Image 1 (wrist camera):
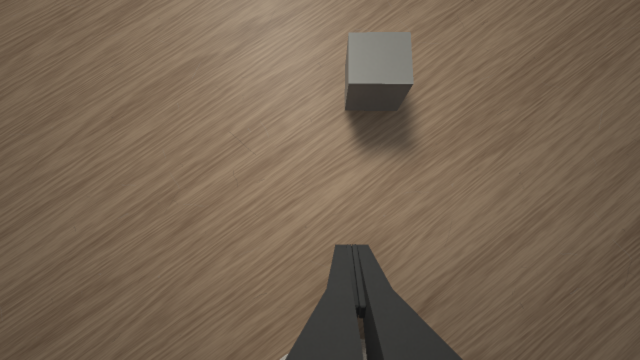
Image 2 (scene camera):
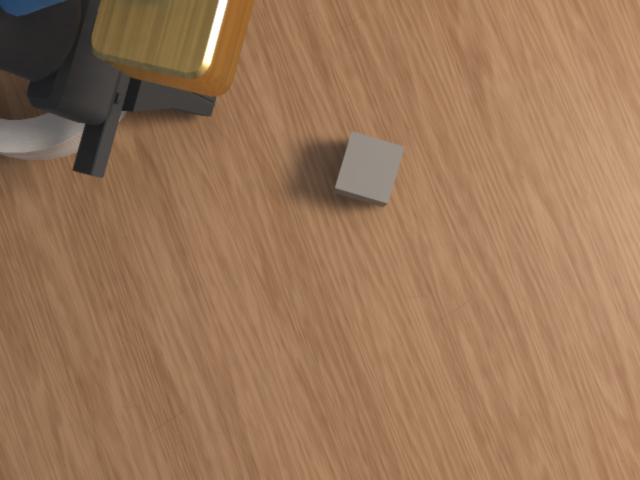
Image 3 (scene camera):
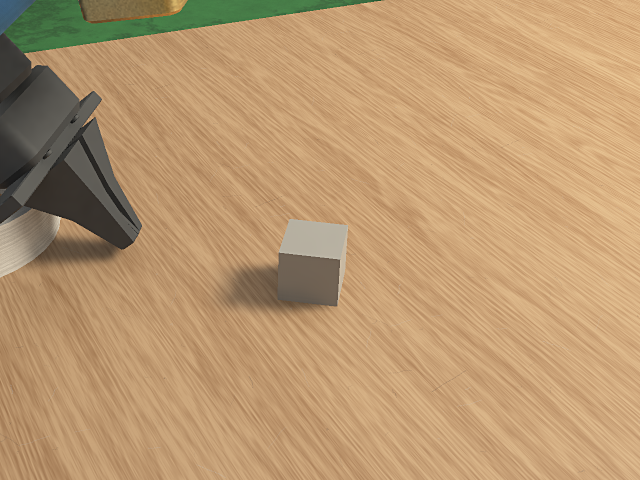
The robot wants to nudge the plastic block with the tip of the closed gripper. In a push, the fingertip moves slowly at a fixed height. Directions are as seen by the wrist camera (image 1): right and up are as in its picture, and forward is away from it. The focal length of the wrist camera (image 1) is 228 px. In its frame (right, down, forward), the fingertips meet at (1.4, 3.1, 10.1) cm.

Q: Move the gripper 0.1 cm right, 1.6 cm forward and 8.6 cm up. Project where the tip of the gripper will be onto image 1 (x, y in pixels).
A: (348, 72)

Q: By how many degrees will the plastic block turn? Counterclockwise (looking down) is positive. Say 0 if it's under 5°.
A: -41

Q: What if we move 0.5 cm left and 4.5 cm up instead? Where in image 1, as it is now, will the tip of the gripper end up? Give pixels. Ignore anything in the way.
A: (340, 147)
